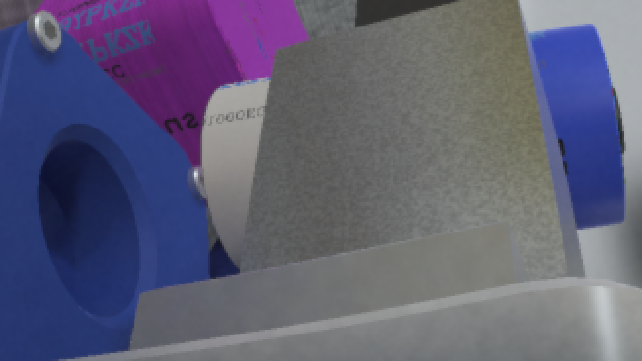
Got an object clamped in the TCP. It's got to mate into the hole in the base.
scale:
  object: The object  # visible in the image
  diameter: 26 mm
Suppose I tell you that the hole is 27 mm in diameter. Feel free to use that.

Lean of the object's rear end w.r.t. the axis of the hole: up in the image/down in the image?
Down
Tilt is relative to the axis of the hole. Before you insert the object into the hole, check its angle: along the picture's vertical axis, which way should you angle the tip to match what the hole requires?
Down
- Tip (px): (239,180)
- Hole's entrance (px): (103,224)
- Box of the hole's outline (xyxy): [47, 136, 150, 314]
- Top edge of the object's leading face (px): (224,86)
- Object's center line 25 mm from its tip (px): (418,152)
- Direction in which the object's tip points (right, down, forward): [-0.98, 0.15, 0.09]
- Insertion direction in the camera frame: [-0.96, 0.26, 0.11]
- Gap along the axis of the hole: 24 mm
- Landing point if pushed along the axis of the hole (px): (98,218)
